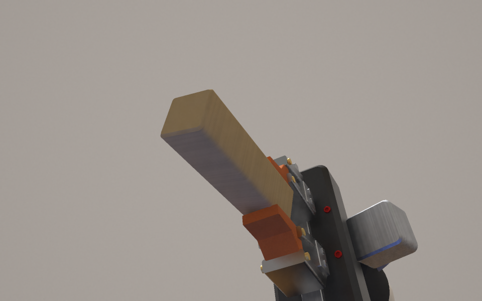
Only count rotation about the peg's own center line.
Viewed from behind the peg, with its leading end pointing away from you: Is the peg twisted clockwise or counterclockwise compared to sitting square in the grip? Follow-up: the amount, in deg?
16° counterclockwise
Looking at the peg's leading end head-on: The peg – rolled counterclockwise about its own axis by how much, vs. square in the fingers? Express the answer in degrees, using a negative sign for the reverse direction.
-16
